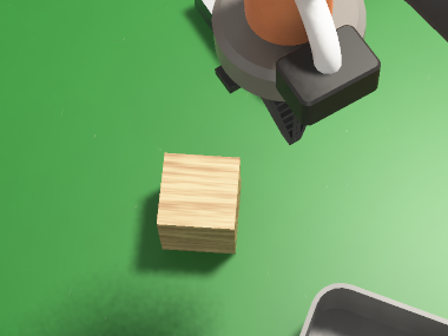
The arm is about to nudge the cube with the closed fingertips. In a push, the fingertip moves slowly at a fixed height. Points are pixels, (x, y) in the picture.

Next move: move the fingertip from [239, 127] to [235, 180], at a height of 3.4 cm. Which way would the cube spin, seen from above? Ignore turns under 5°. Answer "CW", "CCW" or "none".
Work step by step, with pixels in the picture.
In the picture, it goes mostly down.
The center of mass is at [200, 204].
The push's line passes right of the center of mass.
Pushing down, right of the center of mass, turns it clockwise.
Answer: CW
